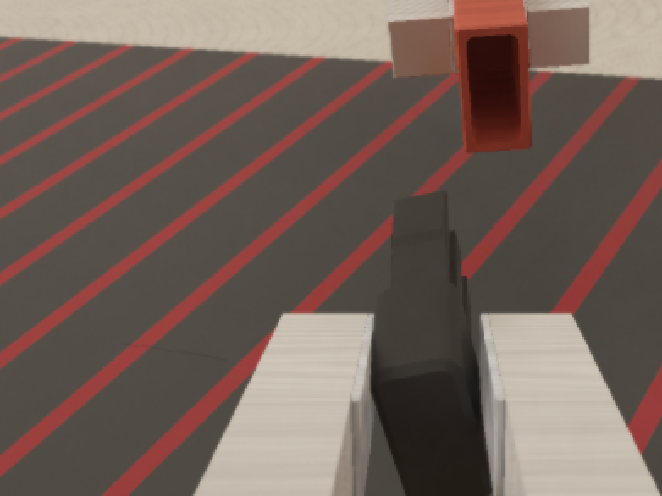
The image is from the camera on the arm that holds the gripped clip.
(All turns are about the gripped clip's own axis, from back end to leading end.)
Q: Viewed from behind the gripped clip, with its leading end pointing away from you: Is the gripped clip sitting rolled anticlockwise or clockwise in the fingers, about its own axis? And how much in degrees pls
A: anticlockwise, 13°
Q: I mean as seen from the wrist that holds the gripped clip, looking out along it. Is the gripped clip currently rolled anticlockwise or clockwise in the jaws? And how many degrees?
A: anticlockwise, 13°
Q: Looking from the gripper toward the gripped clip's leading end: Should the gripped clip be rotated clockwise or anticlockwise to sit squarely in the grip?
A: clockwise
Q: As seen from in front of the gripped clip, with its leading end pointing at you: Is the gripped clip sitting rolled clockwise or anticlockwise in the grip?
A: clockwise
